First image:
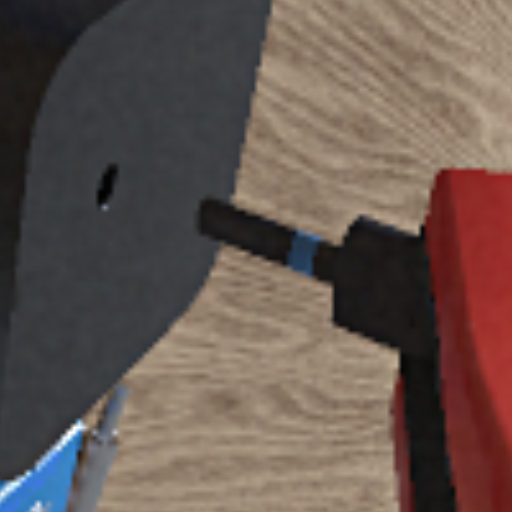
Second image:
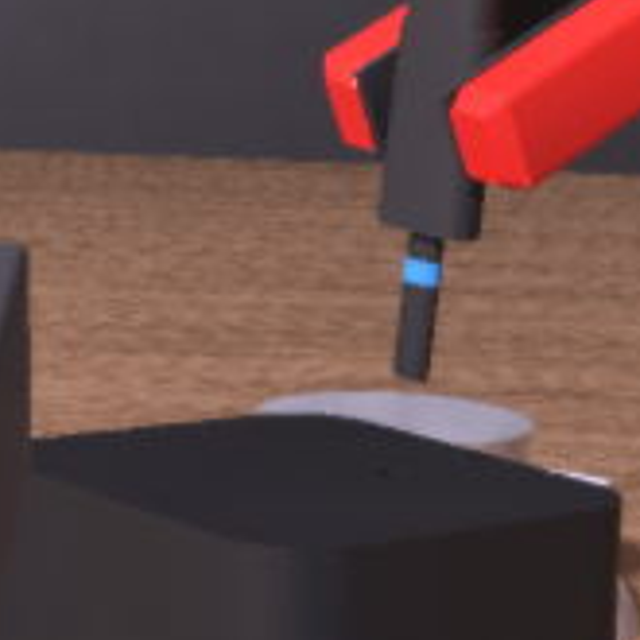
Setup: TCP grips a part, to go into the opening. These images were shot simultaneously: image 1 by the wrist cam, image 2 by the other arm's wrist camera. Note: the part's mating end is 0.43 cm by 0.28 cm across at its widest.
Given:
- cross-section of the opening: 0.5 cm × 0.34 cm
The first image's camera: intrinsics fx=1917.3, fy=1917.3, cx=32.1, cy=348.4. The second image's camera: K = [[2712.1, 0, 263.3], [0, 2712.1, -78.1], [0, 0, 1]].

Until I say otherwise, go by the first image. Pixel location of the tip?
(203, 214)
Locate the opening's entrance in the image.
(106, 185)
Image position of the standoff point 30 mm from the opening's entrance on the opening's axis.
(389, 312)
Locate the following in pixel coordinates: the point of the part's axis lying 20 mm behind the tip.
(396, 290)
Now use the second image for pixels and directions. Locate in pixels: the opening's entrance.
(400, 475)
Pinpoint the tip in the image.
(410, 377)
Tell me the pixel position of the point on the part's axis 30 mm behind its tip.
(445, 85)
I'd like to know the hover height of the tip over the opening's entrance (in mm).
10.3 mm
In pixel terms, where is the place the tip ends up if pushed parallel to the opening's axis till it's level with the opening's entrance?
(405, 477)
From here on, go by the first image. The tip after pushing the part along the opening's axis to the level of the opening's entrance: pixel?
(110, 173)
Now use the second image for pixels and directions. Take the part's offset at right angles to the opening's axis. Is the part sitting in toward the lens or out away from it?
in
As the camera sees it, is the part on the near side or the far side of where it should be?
the near side
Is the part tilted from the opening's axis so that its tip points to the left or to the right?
left
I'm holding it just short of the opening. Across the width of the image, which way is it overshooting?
To the right.
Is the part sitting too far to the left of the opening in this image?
No
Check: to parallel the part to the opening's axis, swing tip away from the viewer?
no
